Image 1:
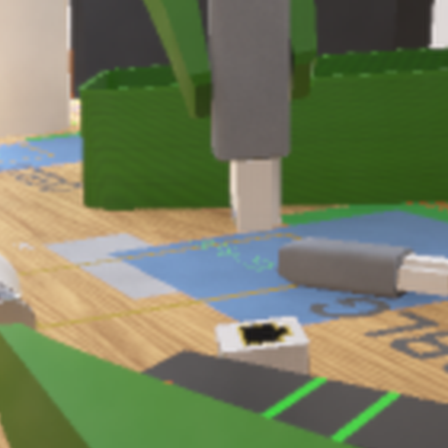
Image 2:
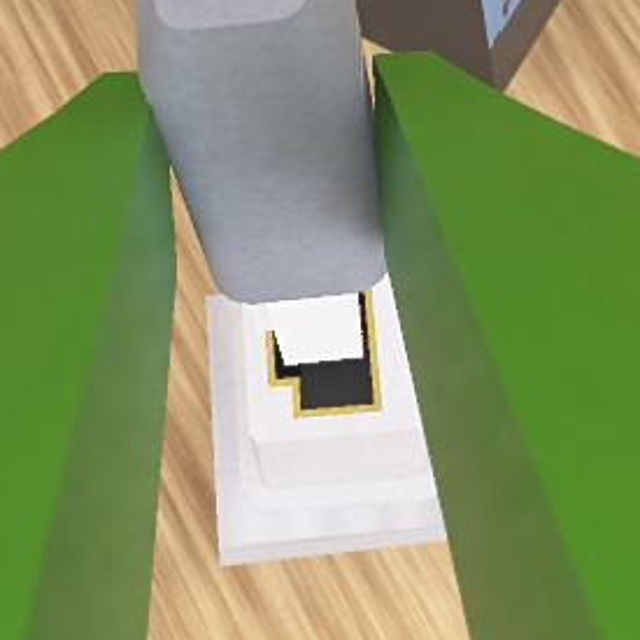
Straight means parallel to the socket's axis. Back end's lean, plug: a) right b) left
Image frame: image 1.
a

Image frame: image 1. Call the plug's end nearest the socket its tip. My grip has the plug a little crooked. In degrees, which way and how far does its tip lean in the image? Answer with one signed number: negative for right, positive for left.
4°

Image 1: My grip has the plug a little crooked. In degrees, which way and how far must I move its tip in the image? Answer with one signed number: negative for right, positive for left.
-4°

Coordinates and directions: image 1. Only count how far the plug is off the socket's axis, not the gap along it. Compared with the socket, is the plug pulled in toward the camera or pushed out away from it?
Pushed out

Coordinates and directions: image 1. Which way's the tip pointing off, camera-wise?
Away from the camera.
